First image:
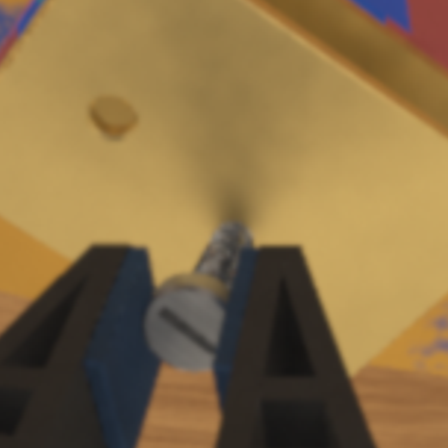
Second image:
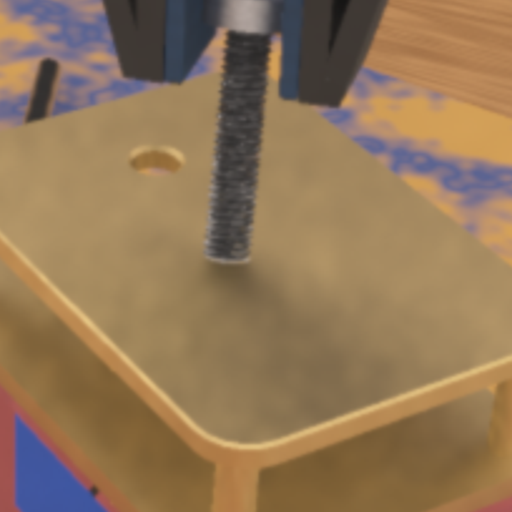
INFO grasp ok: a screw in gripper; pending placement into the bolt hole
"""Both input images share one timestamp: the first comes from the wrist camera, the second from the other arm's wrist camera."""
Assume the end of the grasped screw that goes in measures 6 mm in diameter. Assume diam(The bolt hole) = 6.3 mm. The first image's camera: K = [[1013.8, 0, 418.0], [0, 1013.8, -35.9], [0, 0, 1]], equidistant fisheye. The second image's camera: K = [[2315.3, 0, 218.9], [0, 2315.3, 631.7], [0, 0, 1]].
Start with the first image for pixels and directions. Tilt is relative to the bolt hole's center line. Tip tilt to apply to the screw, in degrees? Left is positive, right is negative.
+9°

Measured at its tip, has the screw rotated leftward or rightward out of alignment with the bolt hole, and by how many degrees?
Rightward, 9°

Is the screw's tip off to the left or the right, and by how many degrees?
The right, 9°

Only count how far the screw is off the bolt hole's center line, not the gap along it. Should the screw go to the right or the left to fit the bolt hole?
It should go to the left.

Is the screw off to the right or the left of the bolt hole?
It's off to the right.

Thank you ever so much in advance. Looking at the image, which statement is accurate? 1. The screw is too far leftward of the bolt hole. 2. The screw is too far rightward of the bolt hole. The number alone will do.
2

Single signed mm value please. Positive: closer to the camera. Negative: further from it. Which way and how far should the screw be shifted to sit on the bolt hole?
14.4

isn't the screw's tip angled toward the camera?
no

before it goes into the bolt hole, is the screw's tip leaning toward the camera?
no
